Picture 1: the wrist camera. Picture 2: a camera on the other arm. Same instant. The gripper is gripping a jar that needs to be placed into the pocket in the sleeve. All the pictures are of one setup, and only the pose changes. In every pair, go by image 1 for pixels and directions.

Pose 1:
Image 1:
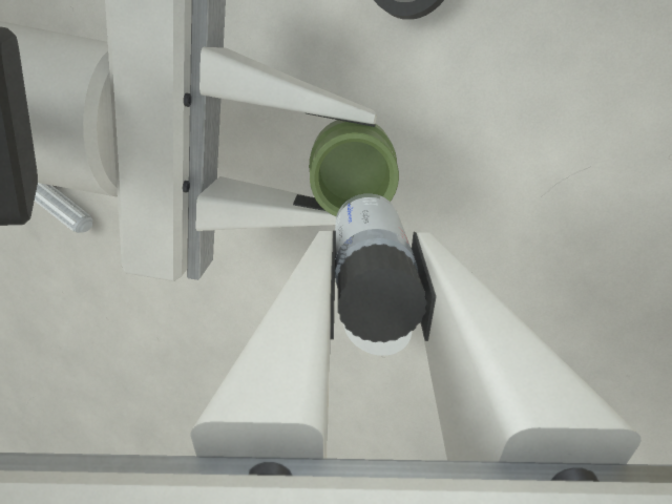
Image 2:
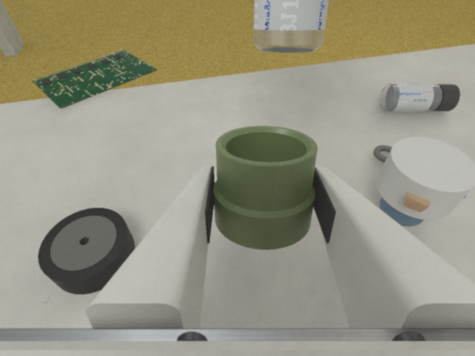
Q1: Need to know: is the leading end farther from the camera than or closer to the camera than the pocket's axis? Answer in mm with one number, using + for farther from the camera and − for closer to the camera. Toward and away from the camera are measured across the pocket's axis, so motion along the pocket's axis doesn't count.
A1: 7

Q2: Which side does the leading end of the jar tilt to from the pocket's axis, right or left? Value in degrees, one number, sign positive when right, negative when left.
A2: -1

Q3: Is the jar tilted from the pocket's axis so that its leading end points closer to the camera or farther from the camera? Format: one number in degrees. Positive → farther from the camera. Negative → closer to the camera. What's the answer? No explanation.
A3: 0

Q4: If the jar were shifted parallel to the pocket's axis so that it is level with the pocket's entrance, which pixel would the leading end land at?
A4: [362, 194]

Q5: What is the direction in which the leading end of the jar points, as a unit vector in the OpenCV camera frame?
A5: [0.00, -0.44, 0.90]

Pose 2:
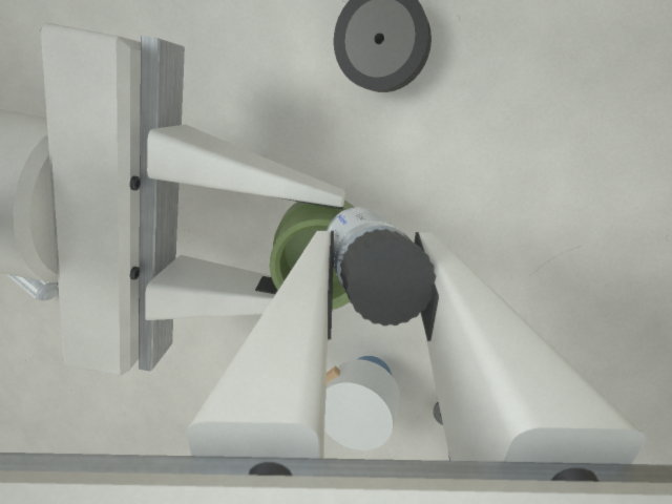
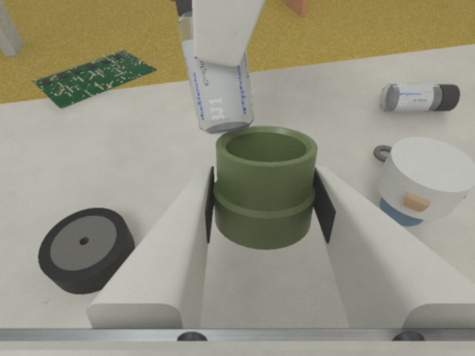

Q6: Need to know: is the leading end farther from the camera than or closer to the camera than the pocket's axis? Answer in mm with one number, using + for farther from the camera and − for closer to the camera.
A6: -12

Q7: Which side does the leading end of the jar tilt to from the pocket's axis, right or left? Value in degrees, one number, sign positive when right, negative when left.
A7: -7

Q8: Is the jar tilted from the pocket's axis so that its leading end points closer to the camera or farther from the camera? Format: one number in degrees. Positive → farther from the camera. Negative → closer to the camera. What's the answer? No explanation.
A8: 7

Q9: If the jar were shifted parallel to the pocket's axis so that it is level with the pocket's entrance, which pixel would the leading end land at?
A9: [355, 236]

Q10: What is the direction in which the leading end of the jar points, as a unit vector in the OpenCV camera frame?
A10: [-0.11, -0.23, 0.97]
